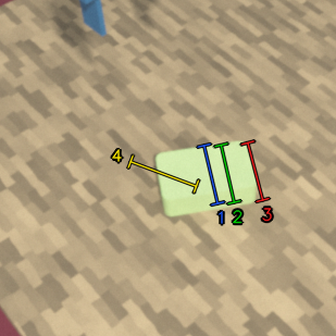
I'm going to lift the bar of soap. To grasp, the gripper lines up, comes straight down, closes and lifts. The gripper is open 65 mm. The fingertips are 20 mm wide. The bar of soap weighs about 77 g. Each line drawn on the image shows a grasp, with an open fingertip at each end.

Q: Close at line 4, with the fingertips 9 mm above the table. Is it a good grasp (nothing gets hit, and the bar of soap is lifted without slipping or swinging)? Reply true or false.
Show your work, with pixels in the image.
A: Open fingertips: (130, 161) and (196, 186)
Way in: a finger hits the bar of soap at (194, 185).
Answer: false
